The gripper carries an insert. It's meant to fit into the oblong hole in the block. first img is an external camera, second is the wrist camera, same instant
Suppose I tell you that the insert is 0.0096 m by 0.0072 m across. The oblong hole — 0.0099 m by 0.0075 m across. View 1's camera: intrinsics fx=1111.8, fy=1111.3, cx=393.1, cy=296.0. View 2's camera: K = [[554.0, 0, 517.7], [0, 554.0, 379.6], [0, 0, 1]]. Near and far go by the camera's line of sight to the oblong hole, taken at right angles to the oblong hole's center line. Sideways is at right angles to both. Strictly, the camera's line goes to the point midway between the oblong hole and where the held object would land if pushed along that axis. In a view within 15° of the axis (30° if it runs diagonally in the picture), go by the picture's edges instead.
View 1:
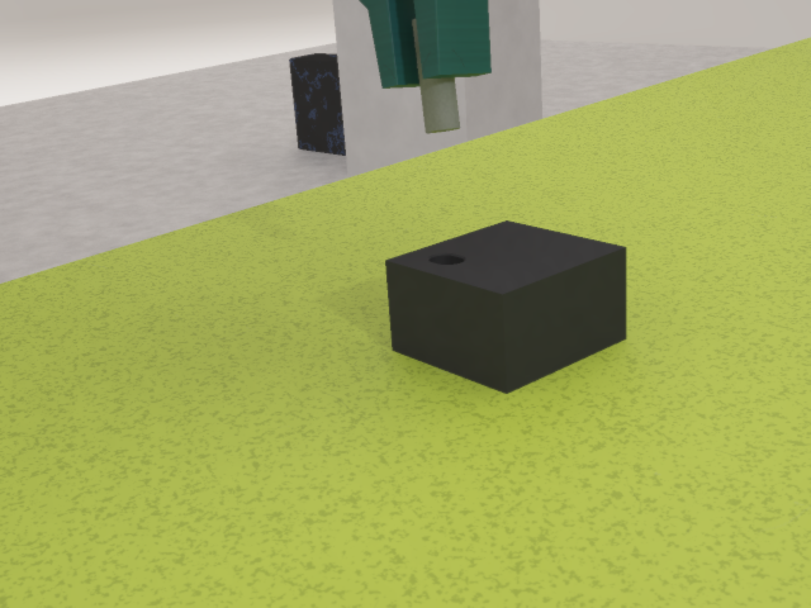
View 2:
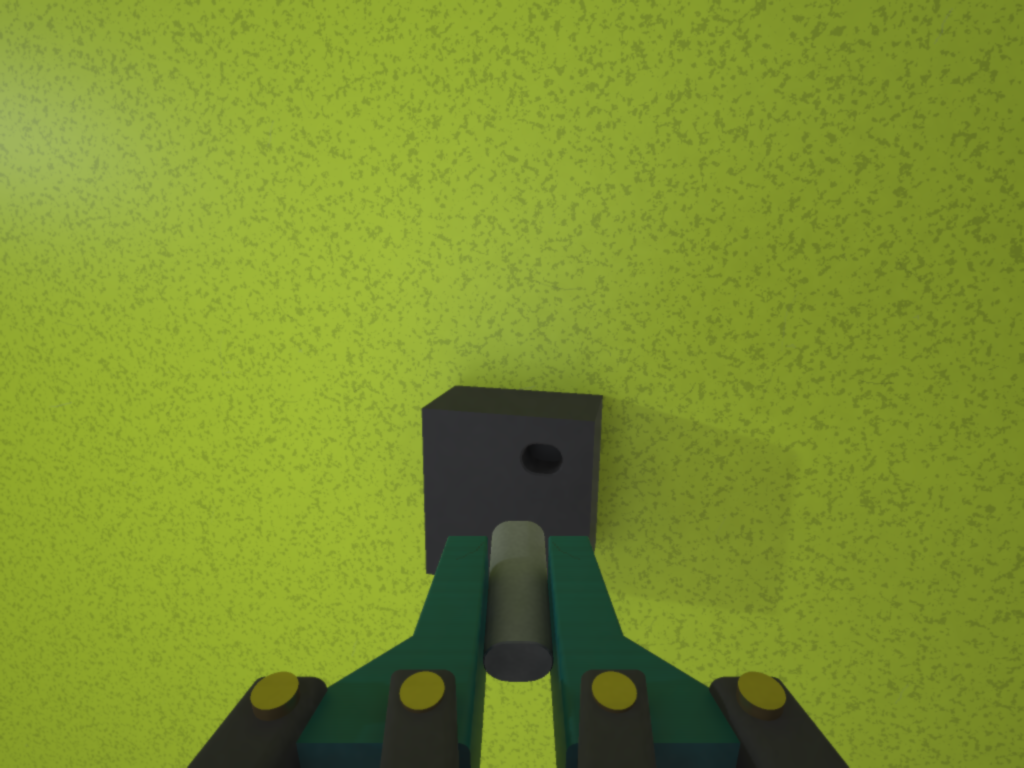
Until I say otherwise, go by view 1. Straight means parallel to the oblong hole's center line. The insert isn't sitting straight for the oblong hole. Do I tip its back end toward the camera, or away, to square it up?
Toward
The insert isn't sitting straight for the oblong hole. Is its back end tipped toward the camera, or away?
Away
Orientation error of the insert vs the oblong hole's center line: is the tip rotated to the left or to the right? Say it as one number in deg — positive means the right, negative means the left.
+3
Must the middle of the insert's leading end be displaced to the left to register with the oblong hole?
Yes
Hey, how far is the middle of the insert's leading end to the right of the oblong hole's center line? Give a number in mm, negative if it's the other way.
+1
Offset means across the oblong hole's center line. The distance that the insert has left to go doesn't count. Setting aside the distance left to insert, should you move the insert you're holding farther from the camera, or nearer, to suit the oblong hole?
Nearer
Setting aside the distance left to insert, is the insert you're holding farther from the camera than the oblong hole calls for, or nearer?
Farther
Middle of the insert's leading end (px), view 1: [442, 131]
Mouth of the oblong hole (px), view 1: [446, 258]
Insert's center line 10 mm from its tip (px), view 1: [438, 91]
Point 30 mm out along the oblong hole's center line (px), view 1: [439, 144]
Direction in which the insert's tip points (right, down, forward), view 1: [0.12, 0.99, 0.09]
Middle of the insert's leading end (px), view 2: [518, 536]
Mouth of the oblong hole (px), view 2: [541, 459]
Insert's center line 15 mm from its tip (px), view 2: [518, 593]
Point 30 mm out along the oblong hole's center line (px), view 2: [513, 515]
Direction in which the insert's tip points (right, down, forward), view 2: [0.00, -0.33, 0.94]
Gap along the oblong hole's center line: 33 mm
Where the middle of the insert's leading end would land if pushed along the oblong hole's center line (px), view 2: [547, 471]
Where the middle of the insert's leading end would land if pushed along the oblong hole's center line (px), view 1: [450, 255]
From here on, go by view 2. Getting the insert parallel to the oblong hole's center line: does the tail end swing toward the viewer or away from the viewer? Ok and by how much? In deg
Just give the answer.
2° toward
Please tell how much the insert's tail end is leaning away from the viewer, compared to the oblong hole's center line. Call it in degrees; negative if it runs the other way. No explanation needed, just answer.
+2
